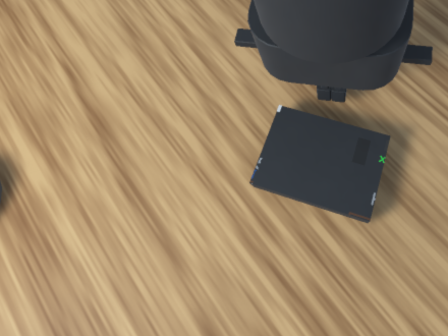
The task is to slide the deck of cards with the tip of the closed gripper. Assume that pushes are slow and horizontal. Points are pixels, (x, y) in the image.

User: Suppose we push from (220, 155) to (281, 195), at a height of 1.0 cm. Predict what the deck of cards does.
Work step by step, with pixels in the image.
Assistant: In the image, it goes mostly right.
The center of mass is at (321, 161).
The push's line passes below the center of mass.
Pushing right, below the center of mass, turns it counterclockwise.
Answer: It slides, and turns counterclockwise by about 25° (seen from above).
